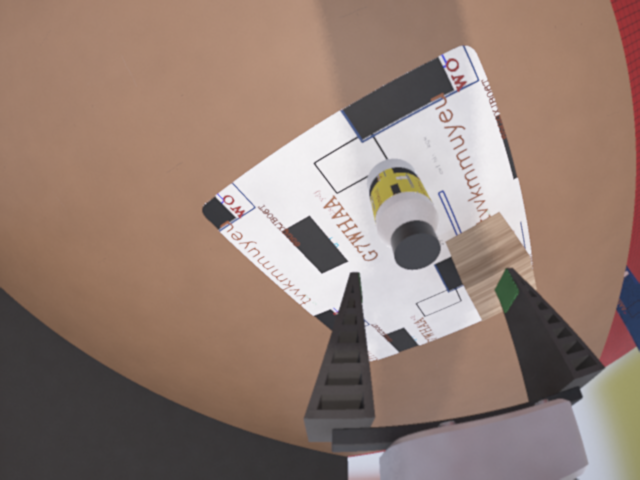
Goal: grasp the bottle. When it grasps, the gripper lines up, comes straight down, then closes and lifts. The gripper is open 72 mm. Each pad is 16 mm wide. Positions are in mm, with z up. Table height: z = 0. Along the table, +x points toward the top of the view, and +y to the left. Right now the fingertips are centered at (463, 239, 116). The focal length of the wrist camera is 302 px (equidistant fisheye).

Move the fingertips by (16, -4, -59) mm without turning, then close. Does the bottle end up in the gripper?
No

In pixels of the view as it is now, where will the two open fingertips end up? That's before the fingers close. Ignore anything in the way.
(358, 186) and (473, 190)

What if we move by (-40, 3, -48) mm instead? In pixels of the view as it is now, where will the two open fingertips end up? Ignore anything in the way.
(342, 271) and (446, 269)

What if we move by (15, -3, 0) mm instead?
(368, 260) and (514, 257)
